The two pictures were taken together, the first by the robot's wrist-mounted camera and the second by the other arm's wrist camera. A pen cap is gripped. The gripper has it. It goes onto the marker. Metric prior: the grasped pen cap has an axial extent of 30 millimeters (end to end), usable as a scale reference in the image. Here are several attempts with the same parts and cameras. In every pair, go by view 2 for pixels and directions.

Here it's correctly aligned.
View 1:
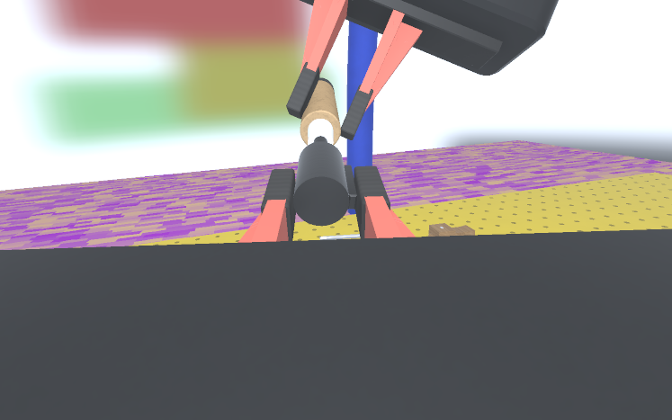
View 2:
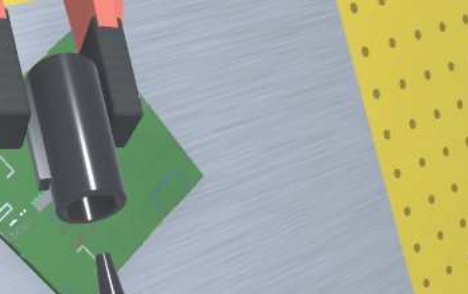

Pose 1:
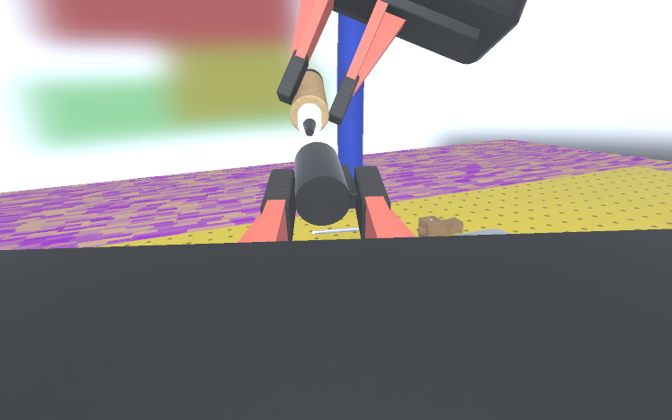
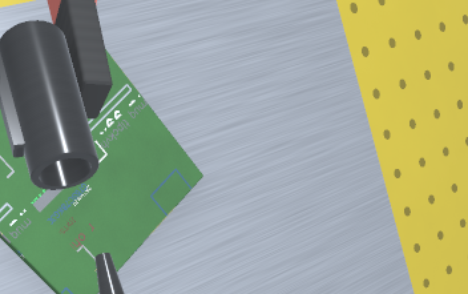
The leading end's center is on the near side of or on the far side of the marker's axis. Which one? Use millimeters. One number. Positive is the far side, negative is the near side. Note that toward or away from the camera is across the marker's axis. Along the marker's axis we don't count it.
4
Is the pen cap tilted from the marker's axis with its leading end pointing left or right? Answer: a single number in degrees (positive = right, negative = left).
2
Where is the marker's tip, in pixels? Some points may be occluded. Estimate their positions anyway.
[102, 255]

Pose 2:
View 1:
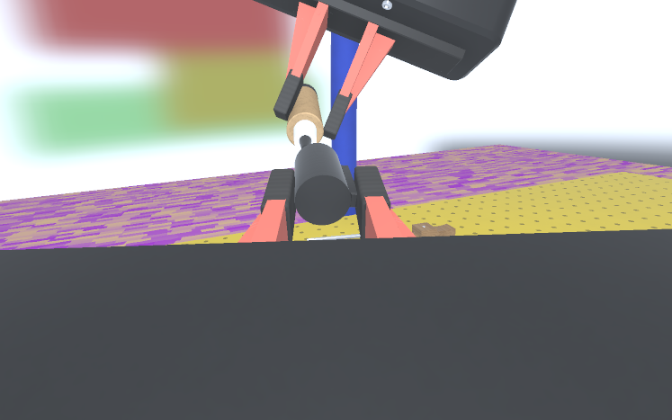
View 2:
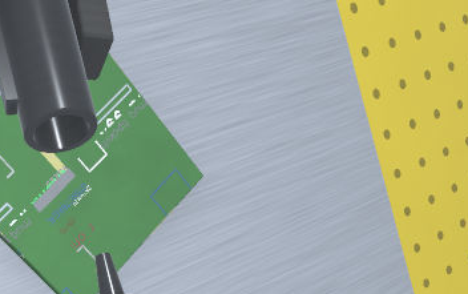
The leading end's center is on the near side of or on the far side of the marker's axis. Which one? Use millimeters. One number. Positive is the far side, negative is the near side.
-4
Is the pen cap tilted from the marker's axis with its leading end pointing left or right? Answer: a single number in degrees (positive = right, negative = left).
1
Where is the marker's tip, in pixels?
[102, 255]

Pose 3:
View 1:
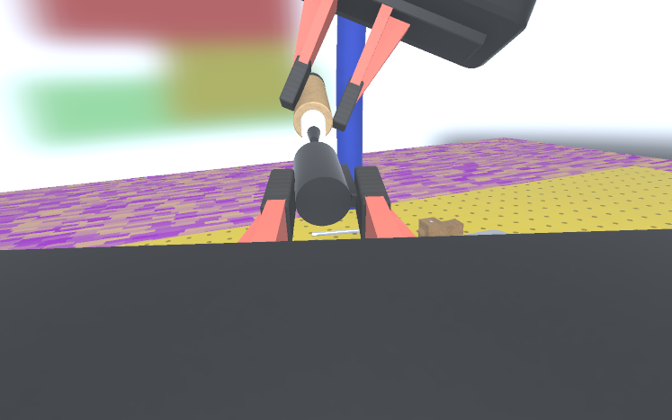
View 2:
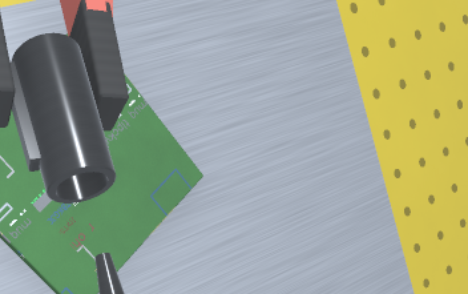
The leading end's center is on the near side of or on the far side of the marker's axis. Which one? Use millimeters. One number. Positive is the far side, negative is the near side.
2
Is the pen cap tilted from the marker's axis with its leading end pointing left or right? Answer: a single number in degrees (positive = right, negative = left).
3
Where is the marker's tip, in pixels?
[102, 255]
